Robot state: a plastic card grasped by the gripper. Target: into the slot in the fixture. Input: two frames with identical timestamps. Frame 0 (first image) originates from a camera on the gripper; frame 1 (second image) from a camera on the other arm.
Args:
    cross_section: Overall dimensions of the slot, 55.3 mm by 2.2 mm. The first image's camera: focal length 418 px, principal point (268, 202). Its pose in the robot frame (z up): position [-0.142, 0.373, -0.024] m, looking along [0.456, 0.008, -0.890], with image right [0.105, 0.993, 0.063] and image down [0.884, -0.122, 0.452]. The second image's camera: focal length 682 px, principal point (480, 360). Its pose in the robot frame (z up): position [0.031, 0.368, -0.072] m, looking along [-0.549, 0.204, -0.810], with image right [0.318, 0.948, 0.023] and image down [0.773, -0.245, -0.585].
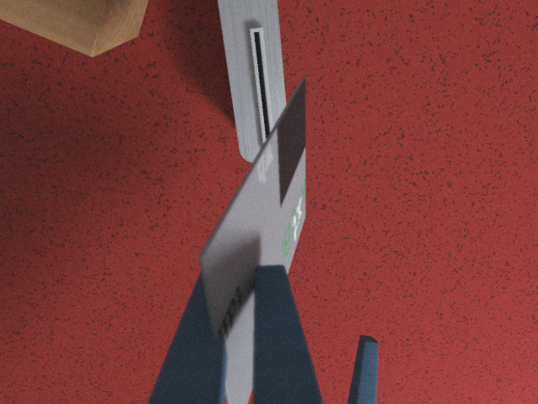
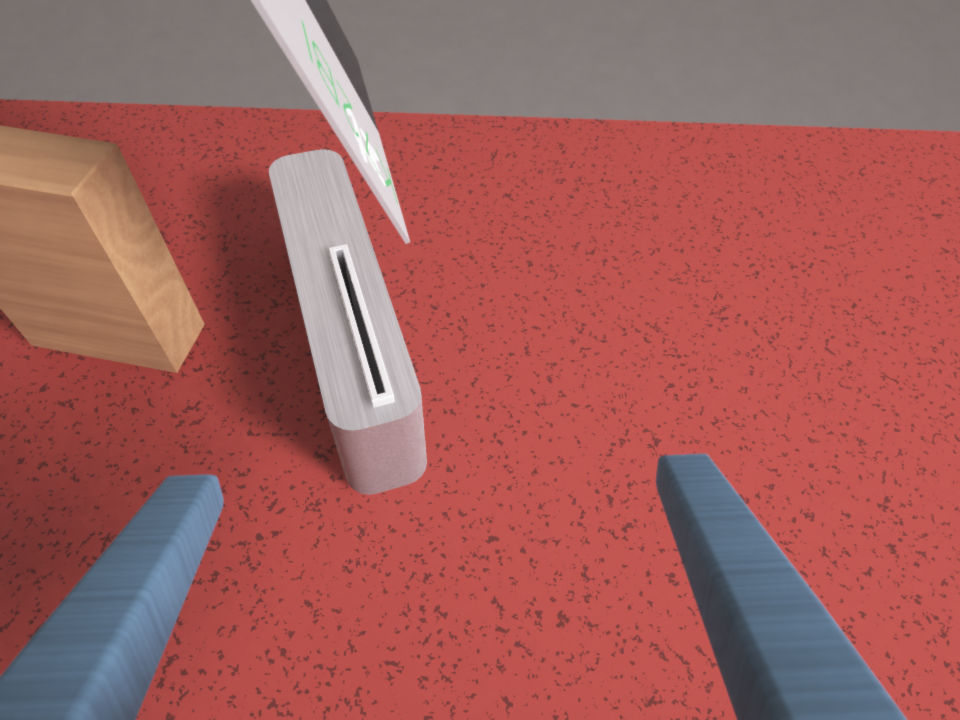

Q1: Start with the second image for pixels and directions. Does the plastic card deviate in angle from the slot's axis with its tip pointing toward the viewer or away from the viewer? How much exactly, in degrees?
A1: 8° away

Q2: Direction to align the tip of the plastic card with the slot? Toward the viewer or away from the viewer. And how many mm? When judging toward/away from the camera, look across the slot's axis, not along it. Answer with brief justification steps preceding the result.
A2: The second image: tip at (379, 144), slot at (358, 315)
The first image: tip at (304, 153), slot at (263, 94)
Let g be the gap along the axis, d the offset away from the second image's camera, and s the offset to the right in the second image
s ≈ 11.4 mm
In the second image it looks 34.4 mm out along the axis: 0.65 g + 0.76 d - 0.03 s = 34.4
In the first image it looks 22.7 mm out along the axis: 0.22 g - 0.95 d + 0.23 s = 22.7
Solving: g = 61.5 mm, d = -6.9 mm
=> 6.9 mm away

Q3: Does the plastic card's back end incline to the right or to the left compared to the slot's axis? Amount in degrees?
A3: 18° left

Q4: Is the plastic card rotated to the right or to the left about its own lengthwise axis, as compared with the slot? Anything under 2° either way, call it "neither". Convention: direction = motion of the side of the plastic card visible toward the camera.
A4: Left
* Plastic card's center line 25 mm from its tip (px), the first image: (289, 191)
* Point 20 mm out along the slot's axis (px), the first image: (265, 105)
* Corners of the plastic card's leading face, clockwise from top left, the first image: (302, 81), (305, 81), (305, 213), (303, 212)
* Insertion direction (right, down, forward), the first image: [-0.06, -0.45, 0.89]
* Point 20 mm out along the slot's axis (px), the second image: (348, 266)
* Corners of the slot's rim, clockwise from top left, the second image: (334, 250), (342, 249), (385, 391), (376, 393)
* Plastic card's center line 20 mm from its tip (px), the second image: (338, 70)
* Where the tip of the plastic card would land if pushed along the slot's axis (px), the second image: (400, 328)
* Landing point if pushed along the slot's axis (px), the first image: (286, 108)

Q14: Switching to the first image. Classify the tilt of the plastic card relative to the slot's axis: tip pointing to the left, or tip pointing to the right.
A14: Right

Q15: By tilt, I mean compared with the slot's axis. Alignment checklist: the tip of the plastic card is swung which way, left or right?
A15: right
